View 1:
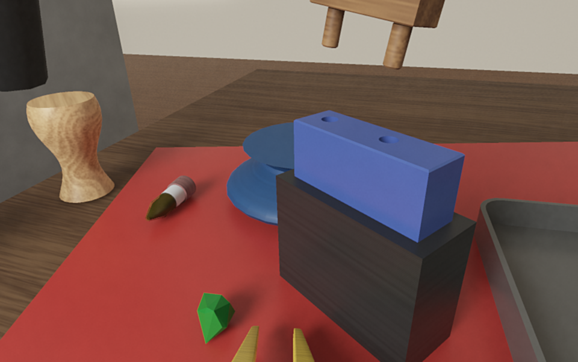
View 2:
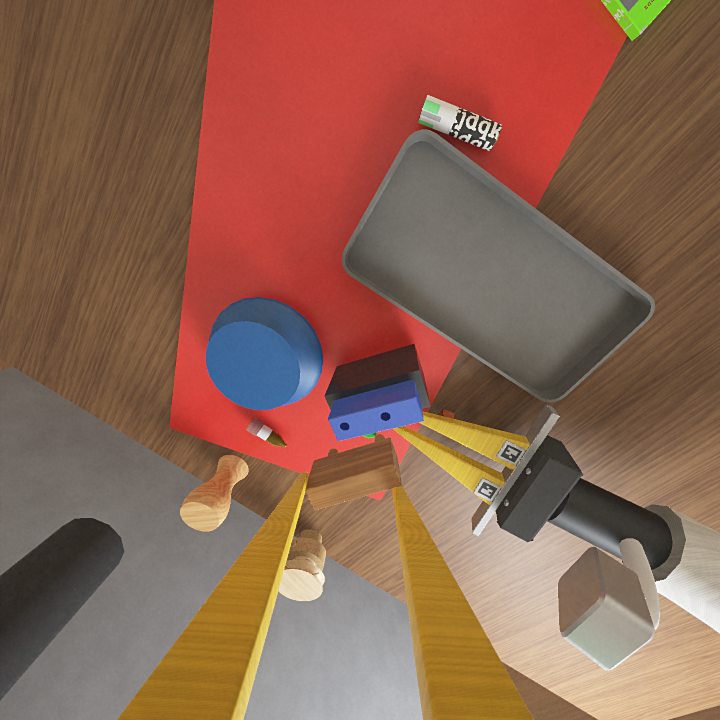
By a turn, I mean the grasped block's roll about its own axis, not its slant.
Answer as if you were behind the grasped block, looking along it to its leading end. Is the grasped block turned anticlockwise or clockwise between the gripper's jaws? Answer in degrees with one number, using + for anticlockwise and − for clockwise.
23
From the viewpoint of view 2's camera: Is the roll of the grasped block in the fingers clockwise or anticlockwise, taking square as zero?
Anticlockwise
